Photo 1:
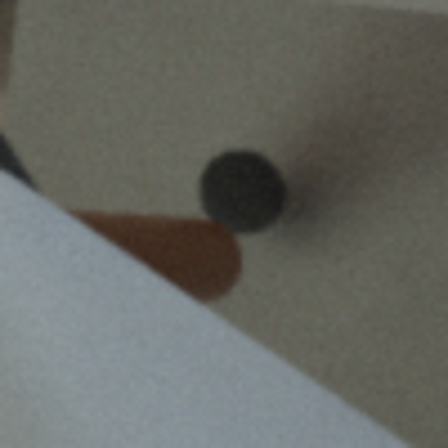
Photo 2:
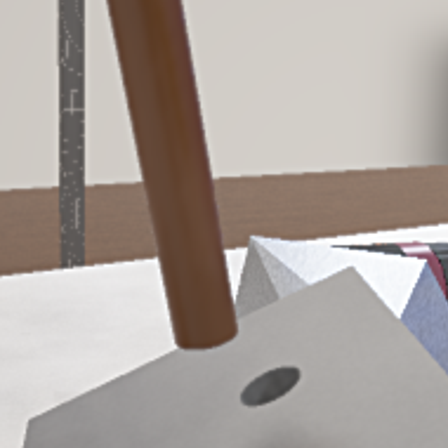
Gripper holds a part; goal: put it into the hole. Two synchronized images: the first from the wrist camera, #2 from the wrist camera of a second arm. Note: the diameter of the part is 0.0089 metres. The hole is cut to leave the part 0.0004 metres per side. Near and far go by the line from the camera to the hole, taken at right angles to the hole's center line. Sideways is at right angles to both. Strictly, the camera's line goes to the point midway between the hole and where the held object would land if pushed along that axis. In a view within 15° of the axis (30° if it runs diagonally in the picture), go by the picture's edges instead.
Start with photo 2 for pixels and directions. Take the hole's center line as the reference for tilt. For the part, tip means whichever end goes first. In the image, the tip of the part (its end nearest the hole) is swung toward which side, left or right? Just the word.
left

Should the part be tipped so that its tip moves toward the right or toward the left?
Its tip should move toward the right.
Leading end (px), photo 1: [198, 261]
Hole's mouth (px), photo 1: [241, 192]
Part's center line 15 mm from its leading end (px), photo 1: [149, 261]
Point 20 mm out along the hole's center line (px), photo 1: [161, 233]
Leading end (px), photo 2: [206, 335]
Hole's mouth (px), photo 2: [270, 385]
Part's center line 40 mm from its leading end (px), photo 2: [153, 47]
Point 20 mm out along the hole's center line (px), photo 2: [212, 269]
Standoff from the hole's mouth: 12 mm
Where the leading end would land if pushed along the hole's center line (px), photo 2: [241, 403]
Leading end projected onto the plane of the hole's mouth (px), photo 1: [243, 235]

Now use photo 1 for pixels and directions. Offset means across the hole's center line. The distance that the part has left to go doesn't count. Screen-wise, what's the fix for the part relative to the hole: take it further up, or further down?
Take it further up on the screen.

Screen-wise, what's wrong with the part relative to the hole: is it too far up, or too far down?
It's too far down on the screen.
